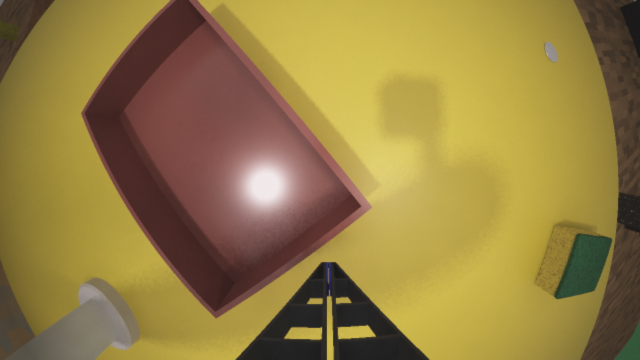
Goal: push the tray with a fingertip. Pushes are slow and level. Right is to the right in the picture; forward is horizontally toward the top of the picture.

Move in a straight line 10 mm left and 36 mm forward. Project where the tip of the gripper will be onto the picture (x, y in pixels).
(311, 210)

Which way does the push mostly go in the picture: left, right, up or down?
up

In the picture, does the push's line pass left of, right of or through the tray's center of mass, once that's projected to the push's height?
Right of it

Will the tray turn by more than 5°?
Yes

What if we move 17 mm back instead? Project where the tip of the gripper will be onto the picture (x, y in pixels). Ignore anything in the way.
(328, 293)

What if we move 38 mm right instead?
(392, 267)

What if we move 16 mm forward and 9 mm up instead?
(329, 249)

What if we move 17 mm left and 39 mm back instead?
(301, 320)

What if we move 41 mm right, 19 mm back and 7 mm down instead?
(391, 287)
